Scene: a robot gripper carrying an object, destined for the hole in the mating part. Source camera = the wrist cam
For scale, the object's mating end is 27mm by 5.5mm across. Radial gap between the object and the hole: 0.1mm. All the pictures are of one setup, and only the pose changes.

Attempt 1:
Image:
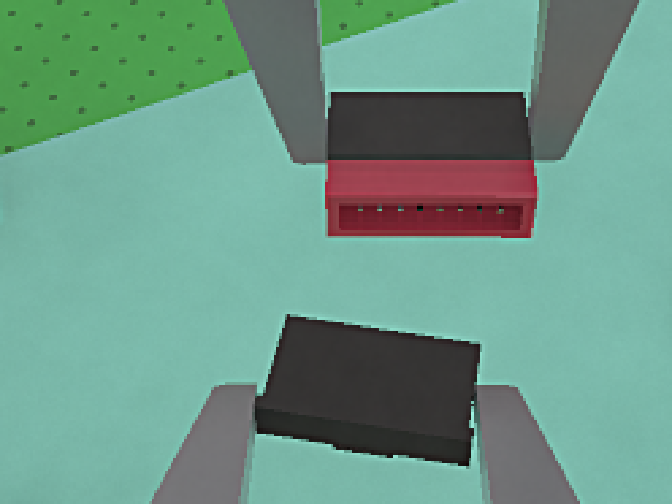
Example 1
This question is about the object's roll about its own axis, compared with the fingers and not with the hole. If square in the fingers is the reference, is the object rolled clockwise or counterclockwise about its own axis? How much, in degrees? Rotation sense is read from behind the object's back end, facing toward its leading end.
0°
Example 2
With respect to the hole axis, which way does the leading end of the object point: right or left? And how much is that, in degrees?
right, 10°
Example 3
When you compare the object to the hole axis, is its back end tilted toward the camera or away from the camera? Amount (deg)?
0°
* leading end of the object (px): (383,339)

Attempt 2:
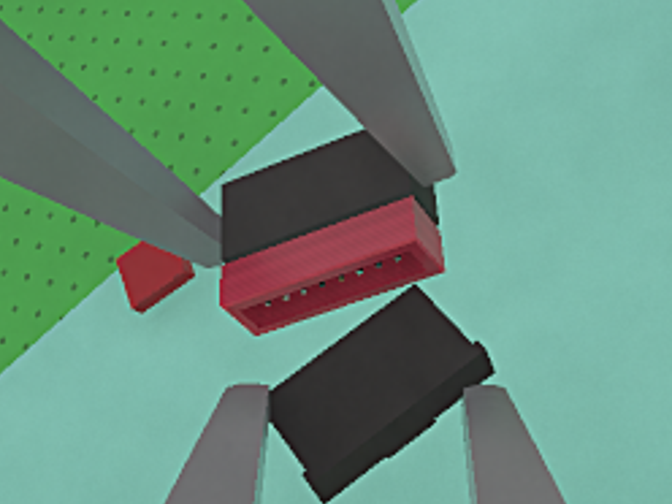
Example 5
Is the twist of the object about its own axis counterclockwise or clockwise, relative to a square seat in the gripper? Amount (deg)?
counterclockwise, 20°
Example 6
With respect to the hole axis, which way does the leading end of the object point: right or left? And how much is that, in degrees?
left, 29°
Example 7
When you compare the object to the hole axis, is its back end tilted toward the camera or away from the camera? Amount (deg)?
toward, 11°
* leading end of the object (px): (341,350)

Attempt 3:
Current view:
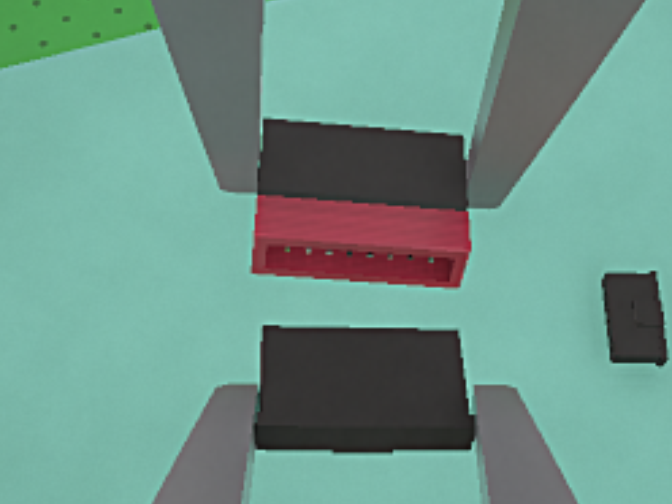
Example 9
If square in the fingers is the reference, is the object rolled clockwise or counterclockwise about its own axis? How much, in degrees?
clockwise, 6°
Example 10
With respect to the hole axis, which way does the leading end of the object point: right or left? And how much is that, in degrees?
left, 4°
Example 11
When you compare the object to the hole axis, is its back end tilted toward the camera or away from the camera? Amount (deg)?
toward, 2°
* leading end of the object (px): (359,337)

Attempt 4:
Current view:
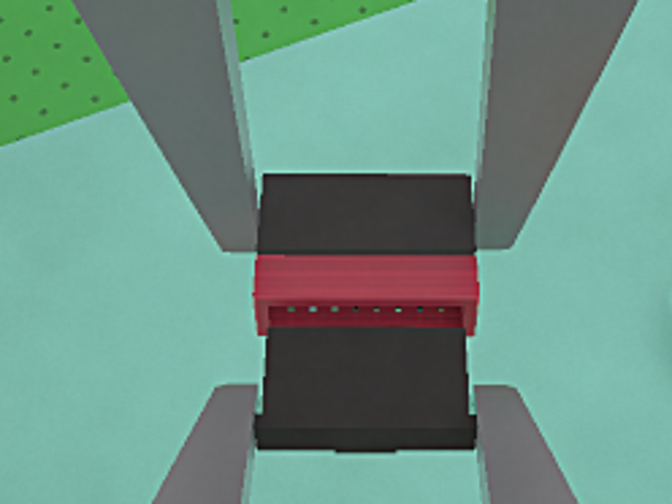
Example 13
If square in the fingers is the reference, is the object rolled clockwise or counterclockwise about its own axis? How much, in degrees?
0°
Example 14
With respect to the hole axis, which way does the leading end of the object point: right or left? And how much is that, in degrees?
0°
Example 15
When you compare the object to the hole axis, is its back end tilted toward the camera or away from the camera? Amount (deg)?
0°
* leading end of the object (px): (366,337)

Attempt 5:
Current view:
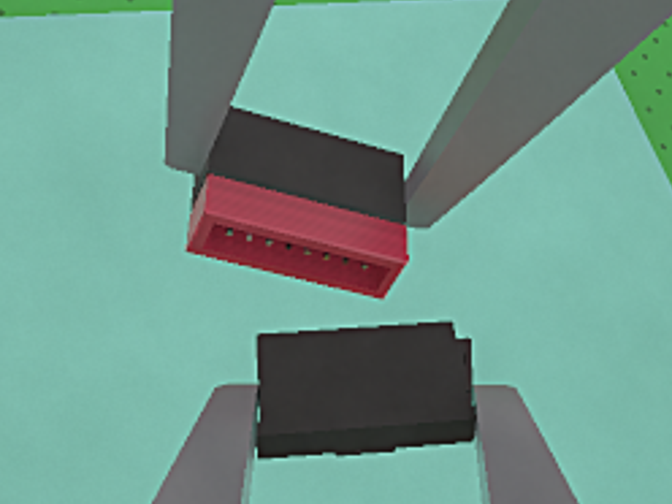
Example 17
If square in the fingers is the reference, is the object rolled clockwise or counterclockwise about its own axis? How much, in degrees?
clockwise, 3°
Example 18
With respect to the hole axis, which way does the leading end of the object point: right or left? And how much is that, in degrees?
left, 6°
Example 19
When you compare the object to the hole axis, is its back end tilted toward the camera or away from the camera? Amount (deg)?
away, 2°
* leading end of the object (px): (354,337)

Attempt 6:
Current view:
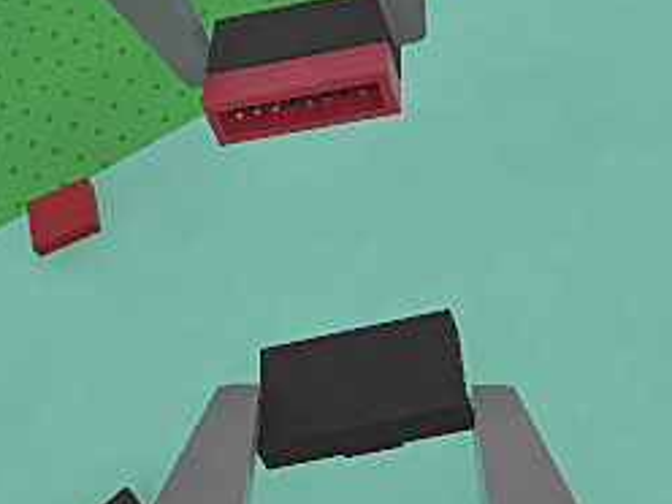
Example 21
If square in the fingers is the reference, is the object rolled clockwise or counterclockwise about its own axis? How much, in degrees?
counterclockwise, 16°
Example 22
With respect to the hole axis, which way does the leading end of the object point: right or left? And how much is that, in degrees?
left, 4°
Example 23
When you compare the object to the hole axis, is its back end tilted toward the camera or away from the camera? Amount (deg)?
away, 1°
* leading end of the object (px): (359,339)

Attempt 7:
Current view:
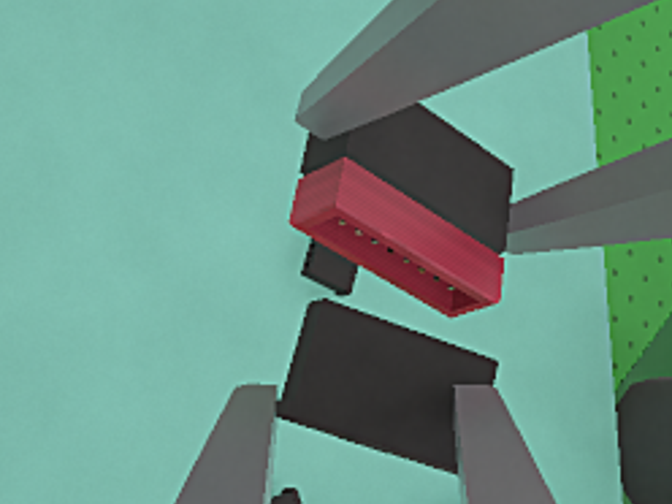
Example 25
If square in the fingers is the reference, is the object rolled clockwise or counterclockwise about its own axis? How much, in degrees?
clockwise, 25°
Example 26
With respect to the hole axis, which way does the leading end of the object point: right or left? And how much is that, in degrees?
right, 6°
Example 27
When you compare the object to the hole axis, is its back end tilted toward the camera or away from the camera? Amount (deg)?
away, 14°
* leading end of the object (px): (405,331)
